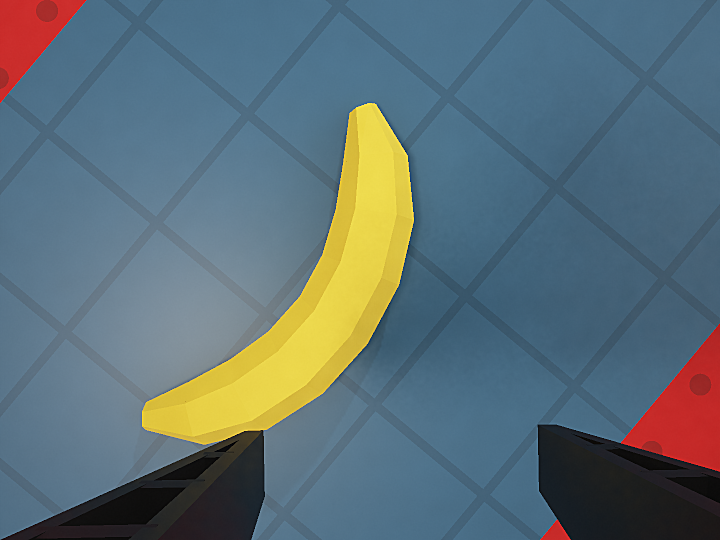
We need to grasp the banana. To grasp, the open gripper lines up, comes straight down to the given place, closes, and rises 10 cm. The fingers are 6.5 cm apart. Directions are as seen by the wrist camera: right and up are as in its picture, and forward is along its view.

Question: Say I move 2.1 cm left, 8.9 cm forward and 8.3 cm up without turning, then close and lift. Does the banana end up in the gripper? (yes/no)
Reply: yes

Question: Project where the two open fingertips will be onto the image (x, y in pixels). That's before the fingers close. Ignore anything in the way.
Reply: [247, 173] and [415, 170]

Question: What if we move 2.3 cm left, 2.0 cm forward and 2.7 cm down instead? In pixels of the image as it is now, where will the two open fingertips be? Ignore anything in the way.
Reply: [190, 539] and [430, 534]

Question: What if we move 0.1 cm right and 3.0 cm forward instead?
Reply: [283, 429] and [509, 424]

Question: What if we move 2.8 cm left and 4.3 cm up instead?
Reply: [147, 282] and [421, 277]

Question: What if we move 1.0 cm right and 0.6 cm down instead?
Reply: [305, 488] and [579, 482]

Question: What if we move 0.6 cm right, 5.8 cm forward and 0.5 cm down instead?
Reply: [309, 422] and [503, 418]

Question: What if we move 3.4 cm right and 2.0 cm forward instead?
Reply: [401, 439] and [641, 434]

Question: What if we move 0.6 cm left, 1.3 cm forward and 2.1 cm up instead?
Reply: [247, 366] and [498, 361]

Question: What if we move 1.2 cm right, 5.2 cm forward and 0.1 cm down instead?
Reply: [326, 413] and [527, 409]
